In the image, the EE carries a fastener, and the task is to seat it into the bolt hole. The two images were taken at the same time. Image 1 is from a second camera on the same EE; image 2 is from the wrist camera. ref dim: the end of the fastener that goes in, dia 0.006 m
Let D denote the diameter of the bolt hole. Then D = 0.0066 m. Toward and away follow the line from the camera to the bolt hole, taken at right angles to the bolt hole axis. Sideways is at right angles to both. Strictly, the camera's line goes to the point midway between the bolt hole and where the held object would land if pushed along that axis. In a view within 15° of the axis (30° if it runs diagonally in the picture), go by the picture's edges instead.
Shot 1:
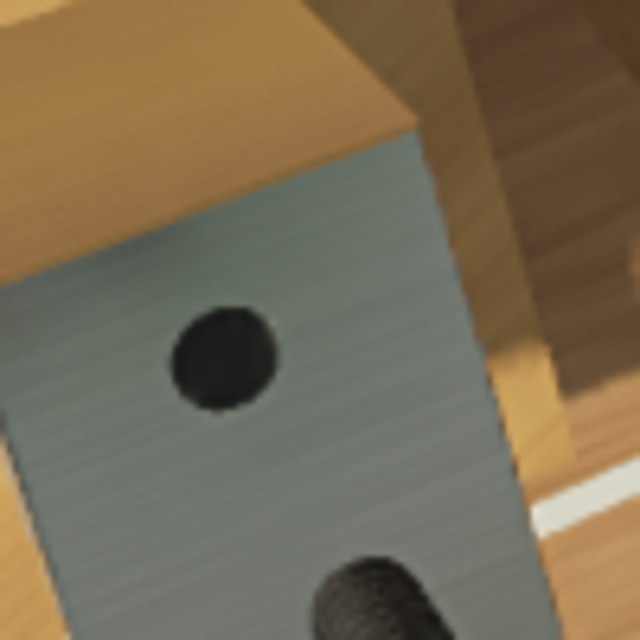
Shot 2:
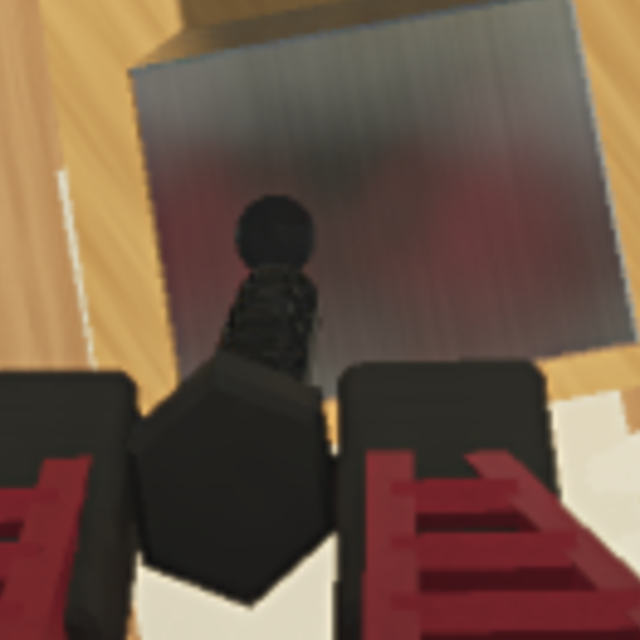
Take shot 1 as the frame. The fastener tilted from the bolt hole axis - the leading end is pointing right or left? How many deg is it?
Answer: Unclear from this view: somewhere between 16 degrees left and 19 degrees right. A closer look or another angle would help.
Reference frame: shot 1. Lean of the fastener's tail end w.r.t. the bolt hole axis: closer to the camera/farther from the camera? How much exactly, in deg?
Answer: Hard to tell from this view: probably between 5 degrees closer and 30 degrees farther. A closer look or another angle would help.
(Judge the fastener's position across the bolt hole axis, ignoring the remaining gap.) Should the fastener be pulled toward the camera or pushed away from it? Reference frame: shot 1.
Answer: pulled
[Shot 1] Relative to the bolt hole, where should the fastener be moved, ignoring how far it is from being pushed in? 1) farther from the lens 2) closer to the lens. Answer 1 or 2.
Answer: 2
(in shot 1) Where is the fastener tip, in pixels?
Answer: (364, 608)
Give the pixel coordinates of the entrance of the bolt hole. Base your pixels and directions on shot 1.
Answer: (225, 359)
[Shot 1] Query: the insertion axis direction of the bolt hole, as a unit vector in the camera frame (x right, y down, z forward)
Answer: [-0.39, -0.19, 0.90]
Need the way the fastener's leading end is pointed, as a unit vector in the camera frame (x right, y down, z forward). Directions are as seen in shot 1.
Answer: [-0.39, -0.19, 0.90]
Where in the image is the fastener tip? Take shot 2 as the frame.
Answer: (277, 307)
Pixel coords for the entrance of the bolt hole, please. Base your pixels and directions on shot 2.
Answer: (275, 236)
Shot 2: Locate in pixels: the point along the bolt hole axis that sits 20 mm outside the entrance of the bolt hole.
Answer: (261, 281)
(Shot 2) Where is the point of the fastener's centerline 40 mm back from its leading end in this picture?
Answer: (237, 466)
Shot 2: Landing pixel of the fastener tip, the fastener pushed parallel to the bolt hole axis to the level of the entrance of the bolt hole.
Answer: (296, 234)
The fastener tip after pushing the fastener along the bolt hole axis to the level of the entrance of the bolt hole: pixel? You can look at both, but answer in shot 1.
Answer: (230, 384)
